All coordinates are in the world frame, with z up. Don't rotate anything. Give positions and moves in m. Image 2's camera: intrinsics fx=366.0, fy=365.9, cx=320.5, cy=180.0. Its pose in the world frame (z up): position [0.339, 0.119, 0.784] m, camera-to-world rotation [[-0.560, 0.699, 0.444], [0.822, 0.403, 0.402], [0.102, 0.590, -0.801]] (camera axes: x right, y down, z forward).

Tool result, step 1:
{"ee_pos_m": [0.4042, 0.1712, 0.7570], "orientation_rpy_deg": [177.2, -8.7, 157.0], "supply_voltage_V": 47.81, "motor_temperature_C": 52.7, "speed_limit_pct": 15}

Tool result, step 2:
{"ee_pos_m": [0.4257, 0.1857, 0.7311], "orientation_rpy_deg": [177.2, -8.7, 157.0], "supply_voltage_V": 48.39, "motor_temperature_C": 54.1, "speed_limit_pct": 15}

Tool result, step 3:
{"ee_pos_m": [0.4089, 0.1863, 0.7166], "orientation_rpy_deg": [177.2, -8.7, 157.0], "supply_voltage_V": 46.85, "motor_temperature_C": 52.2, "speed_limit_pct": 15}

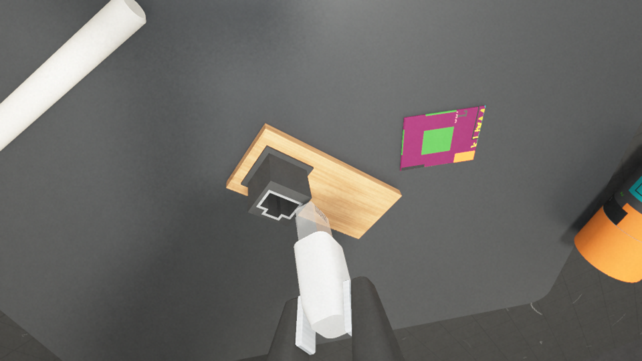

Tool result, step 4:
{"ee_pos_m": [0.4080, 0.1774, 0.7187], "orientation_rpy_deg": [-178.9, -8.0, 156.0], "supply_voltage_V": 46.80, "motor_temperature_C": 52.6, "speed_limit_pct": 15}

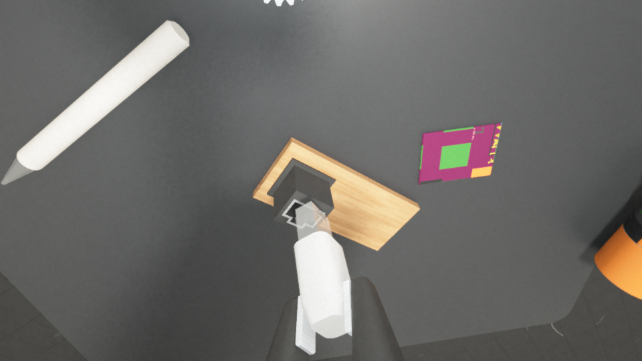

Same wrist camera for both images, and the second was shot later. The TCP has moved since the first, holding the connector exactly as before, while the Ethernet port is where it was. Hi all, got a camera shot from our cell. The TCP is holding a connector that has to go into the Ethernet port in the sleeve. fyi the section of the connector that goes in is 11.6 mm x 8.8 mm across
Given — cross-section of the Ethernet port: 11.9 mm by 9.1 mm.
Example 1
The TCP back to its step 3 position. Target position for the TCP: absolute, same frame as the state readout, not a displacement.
[0.4089, 0.1863, 0.7166]
